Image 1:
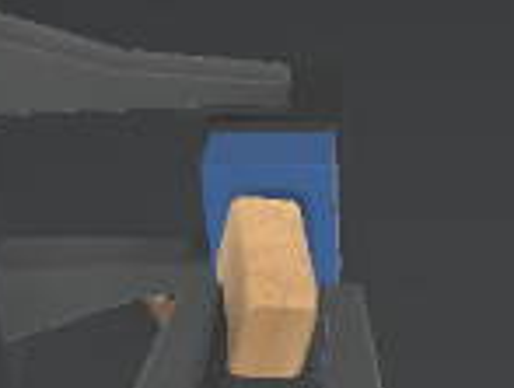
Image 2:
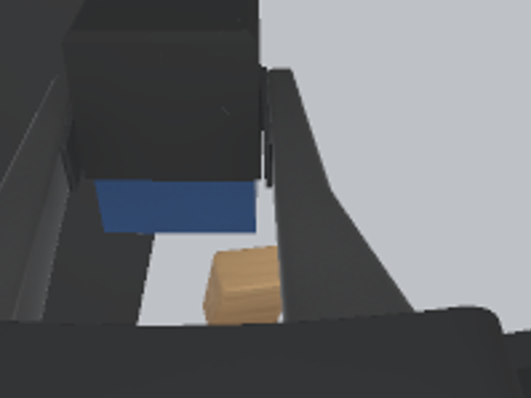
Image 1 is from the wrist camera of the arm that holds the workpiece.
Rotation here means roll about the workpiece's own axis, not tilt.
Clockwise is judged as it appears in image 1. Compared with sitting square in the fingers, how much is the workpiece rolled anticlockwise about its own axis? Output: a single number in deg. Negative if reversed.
-17.3

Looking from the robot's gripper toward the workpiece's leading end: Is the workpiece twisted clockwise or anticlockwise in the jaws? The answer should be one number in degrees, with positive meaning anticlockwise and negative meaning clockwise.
-17.3

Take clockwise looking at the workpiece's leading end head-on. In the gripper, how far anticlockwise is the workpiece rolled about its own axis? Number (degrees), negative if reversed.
17.3

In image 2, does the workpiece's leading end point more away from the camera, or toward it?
toward
